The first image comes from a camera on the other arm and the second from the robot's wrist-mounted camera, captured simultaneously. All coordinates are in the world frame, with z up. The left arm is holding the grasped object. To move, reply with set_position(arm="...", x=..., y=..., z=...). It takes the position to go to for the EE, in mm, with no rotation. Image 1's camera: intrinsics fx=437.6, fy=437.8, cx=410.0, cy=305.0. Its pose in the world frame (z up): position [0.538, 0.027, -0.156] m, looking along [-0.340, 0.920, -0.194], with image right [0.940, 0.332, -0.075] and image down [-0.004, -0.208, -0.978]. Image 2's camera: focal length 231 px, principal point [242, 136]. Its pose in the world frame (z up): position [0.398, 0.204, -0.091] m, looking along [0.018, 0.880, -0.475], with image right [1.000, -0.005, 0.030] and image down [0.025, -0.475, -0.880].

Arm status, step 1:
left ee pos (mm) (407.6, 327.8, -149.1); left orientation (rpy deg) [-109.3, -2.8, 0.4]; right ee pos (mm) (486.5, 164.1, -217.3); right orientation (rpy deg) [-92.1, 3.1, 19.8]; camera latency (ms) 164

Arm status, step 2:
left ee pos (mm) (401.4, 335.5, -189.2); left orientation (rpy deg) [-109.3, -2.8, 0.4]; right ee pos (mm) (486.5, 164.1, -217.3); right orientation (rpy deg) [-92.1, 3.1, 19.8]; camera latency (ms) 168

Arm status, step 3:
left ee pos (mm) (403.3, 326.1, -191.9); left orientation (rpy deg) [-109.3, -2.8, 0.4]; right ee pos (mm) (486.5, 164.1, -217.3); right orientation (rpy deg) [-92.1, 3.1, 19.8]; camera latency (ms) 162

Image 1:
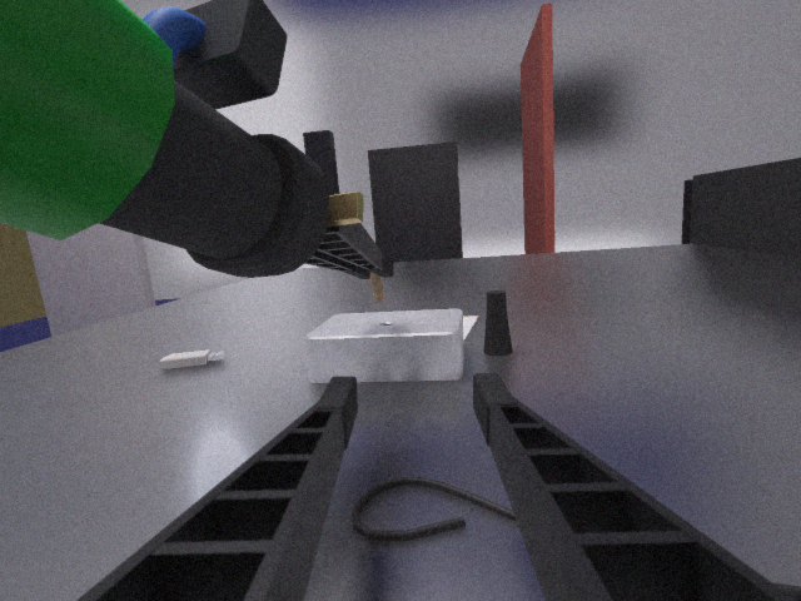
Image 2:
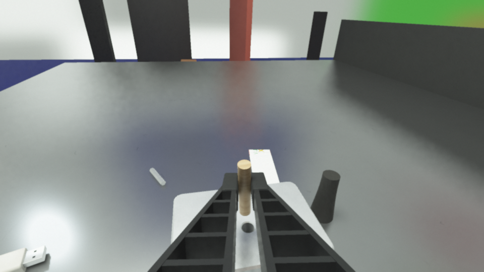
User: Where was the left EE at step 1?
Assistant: (407.6, 327.8, -149.1)

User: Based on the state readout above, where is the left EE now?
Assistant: (403.3, 326.1, -191.9)

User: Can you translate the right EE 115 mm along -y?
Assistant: set_position(arm="right", x=486.5, y=49.1, z=-217.3)
